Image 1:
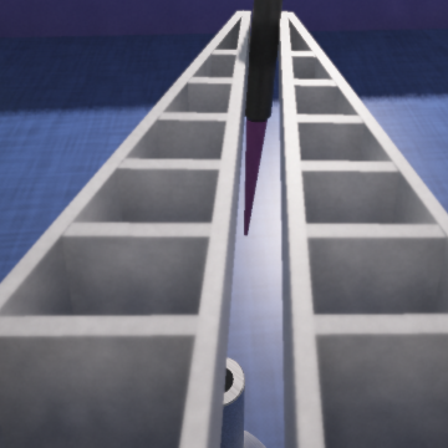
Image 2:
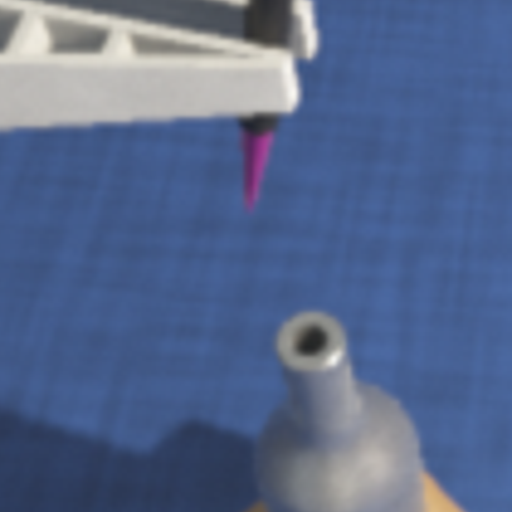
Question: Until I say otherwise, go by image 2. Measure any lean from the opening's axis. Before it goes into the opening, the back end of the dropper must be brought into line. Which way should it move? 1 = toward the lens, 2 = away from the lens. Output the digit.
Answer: 2

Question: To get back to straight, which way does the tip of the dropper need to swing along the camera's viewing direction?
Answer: Toward the camera

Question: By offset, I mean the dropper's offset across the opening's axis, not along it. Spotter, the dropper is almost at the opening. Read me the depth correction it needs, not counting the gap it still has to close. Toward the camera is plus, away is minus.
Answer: -5 mm

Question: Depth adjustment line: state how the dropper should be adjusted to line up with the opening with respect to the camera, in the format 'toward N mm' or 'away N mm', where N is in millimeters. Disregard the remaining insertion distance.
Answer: away 5 mm

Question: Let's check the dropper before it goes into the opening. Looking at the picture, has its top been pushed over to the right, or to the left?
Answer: Right

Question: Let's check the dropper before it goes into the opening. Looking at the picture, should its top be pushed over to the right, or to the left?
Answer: Left

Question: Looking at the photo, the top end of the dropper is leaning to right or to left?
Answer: right

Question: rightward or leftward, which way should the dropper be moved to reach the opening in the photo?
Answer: rightward

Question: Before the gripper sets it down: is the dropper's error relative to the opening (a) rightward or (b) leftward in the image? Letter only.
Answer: b

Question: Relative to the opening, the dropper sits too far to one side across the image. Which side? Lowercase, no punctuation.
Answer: left
